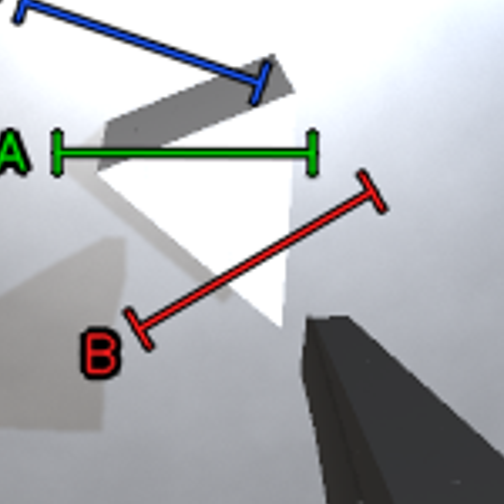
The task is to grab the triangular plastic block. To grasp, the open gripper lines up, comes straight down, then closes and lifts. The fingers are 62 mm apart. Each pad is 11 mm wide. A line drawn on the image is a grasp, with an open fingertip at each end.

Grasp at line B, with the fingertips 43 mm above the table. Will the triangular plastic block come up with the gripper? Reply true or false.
false
